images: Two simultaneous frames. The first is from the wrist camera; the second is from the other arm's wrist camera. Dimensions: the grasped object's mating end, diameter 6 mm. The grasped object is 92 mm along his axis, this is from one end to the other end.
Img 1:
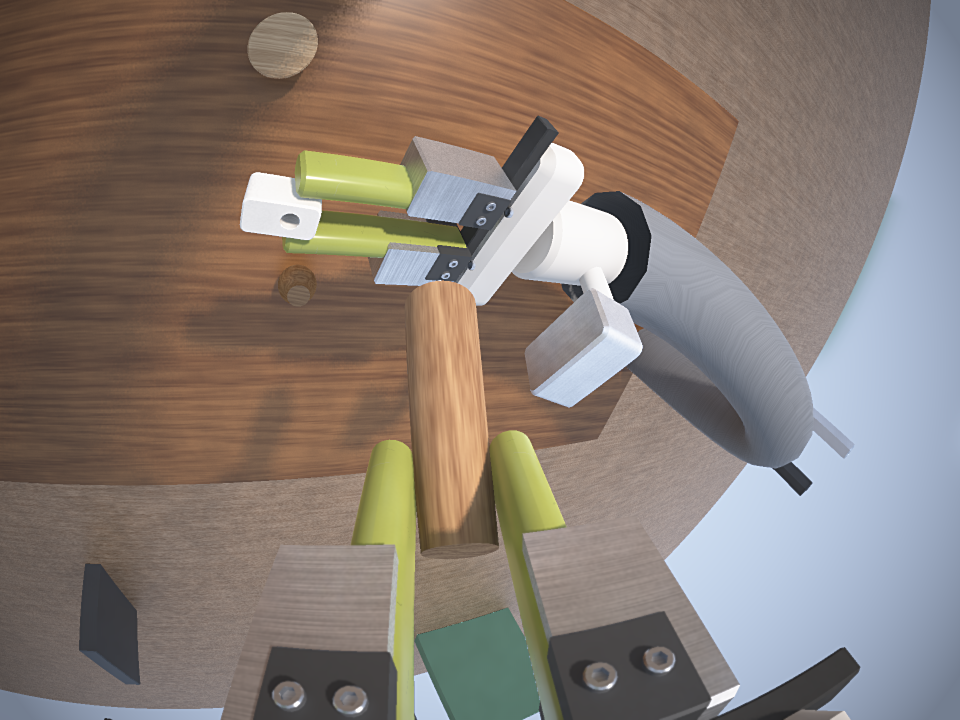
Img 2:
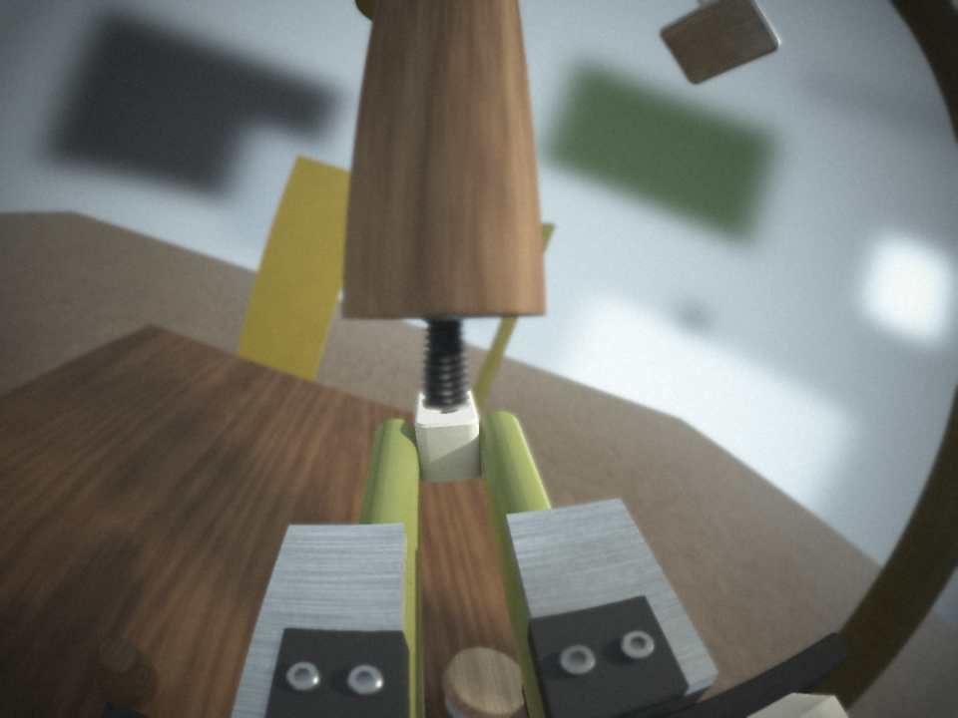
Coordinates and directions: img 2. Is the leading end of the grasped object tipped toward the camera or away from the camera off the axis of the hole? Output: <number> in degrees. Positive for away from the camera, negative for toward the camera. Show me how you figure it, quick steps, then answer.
Leading end at [446, 406]
50 mm back along its center line: [446, 45]
If it were straight, that would be at [426, 12]
The difference has a component of 29.2 px away from the camera
At about 3.59 px/mm, that's 29.2 / 3.59 = 8.1 mm
Its back end leans asin(8.1 / 50) = 9° that way, so its leading end points toward the camera
Answer: -9
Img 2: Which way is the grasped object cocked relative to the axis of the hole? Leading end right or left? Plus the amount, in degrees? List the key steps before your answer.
Leading end at [446, 406]
50 mm back along its center line: [446, 45]
If it were straight, that would be at [426, 12]
The difference has a component of 20.0 px right
At about 7.57 px/mm, that's 20.0 / 7.57 = 2.6 mm
Its back end leans asin(2.6 / 50) = 3° that way, so its leading end points left
Answer: left, 3°
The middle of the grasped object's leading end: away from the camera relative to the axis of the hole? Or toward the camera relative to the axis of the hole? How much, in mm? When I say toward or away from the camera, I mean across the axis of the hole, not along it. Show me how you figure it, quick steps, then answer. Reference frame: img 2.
Img 2: leading end at [446, 406], hole at [446, 408]
Img 1: leading end at [438, 285], hole at [289, 221]
Let g be the gap along the axis, d the offset away from img 2's camera, and s the offset to the right in img 2
s ≈ 0.0 mm
In img 2 it looks 0.3 mm out along the axis: 0.94 g + 0.34 d = 0.3
In img 1 it looks 54.8 mm across the axis (right is positive): -1.0 d + 0.09 s = 54.8
Solving: g = 20.1 mm, d = -54.8 mm
Answer: toward, 54.8 mm
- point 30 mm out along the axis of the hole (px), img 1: [283, 284]
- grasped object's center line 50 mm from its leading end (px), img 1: [447, 405]
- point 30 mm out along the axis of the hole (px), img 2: [438, 293]
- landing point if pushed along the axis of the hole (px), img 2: [457, 539]
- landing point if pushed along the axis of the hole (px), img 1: [430, 247]
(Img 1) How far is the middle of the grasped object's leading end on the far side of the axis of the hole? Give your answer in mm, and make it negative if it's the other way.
19.1
